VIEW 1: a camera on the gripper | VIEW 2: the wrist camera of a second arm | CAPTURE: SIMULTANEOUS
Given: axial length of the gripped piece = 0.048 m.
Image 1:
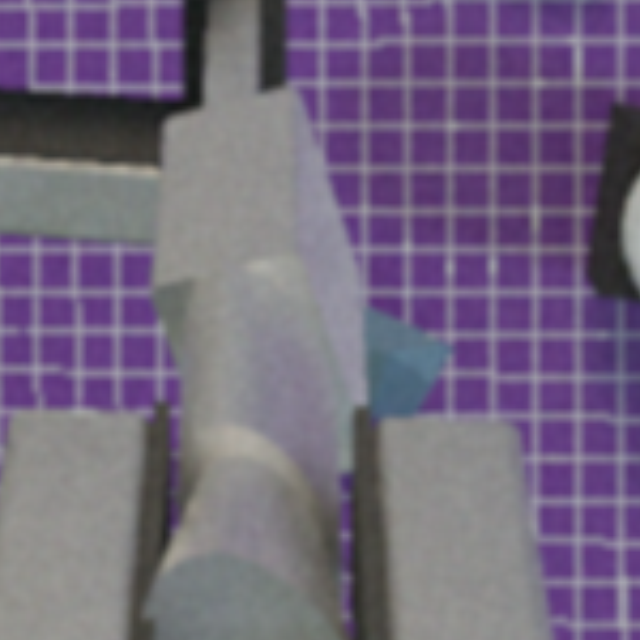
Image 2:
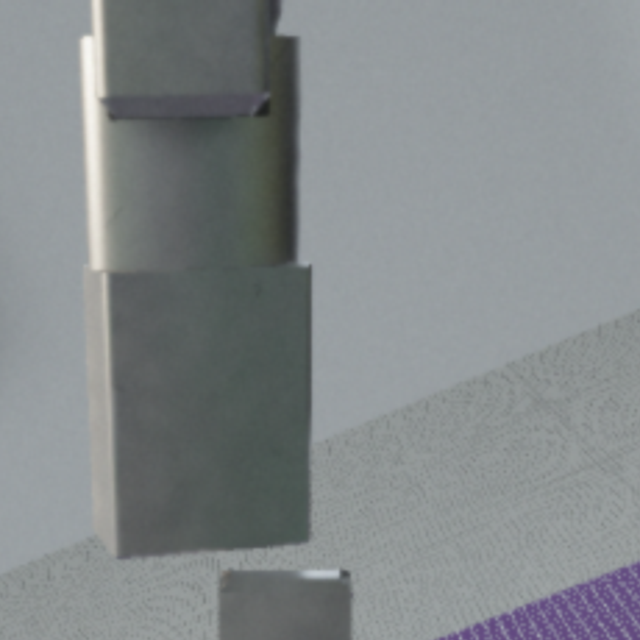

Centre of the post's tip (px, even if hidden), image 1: (226, 265)
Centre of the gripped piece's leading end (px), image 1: (263, 199)
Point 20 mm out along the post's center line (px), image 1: (220, 441)
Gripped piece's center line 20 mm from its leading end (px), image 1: (262, 372)
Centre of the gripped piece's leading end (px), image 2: (200, 538)
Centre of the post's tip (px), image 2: (285, 573)
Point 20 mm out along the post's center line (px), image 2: (285, 306)
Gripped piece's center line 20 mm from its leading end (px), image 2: (195, 273)
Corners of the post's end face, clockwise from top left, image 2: (221, 567), (349, 567), (351, 580), (219, 580)
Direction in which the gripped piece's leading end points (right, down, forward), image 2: [0.02, 0.94, 0.34]
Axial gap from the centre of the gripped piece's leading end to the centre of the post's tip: 2.2 mm
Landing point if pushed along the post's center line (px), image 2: (200, 565)
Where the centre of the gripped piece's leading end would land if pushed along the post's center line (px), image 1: (263, 182)
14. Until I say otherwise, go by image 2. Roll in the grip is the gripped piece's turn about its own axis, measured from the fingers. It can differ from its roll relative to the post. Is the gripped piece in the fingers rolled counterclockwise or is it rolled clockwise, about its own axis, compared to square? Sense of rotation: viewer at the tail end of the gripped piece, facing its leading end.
Counterclockwise
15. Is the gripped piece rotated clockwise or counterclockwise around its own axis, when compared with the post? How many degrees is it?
17.1° counterclockwise
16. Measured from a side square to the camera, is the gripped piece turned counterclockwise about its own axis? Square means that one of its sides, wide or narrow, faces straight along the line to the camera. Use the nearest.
Yes
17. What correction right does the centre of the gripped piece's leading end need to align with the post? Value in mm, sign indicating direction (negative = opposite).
6.5
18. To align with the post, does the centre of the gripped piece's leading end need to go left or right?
Right
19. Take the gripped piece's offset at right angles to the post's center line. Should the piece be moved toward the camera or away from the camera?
toward the camera
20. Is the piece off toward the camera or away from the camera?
away from the camera
